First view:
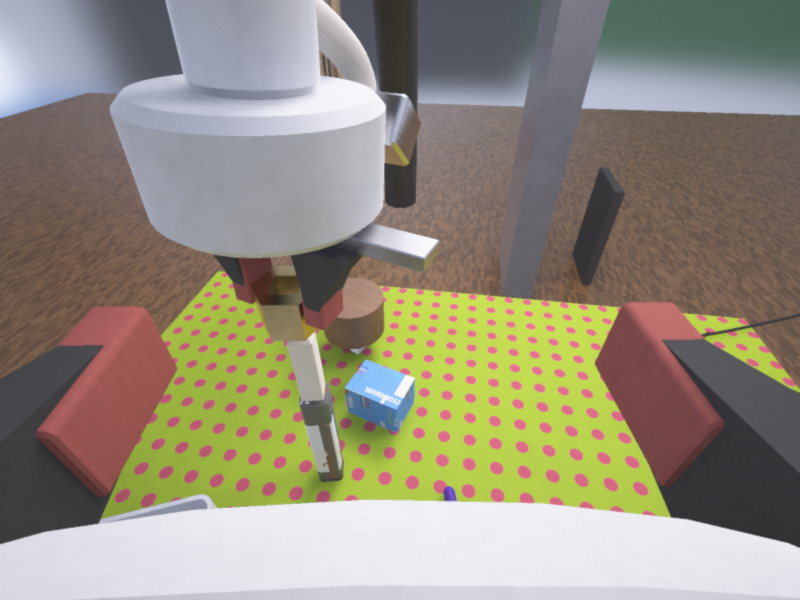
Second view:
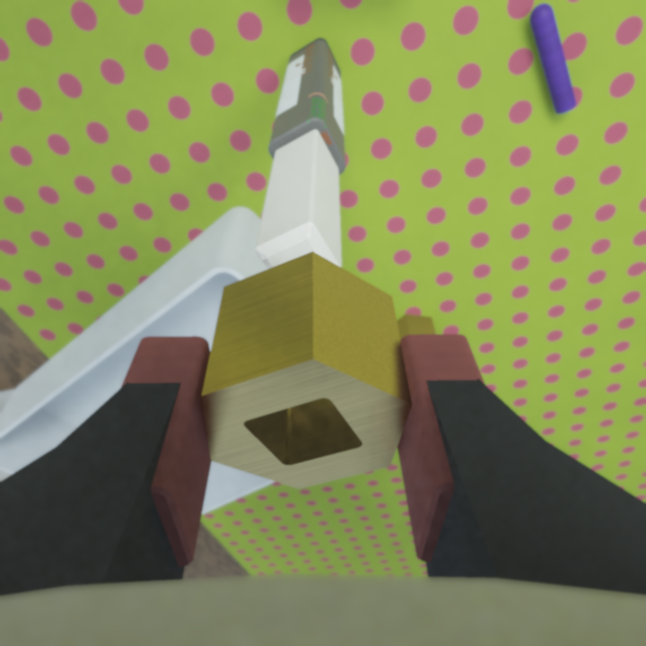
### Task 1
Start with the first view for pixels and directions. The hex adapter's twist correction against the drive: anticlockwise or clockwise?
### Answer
The twist correction is anticlockwise.

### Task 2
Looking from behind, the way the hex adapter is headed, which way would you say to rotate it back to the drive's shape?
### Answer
Counterclockwise.

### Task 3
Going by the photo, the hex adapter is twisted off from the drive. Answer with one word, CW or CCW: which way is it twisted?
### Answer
CW

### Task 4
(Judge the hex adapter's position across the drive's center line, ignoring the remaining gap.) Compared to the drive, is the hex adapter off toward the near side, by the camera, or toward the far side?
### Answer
Toward the near side, 3.8 mm.

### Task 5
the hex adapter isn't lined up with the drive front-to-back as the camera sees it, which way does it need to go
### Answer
back, away from the camera

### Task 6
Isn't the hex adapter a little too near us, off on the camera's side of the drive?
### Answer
Yes

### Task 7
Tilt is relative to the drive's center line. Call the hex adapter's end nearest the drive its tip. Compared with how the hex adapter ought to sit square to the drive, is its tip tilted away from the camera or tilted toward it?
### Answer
Away from the camera

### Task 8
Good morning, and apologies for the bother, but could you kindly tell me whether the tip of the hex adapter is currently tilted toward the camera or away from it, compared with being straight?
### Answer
Away

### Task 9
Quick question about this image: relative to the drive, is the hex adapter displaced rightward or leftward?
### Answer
It's displaced leftward.

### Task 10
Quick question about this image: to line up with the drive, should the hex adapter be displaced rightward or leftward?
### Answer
It should be displaced rightward.

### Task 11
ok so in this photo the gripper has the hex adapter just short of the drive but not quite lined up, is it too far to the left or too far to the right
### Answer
too far to the left
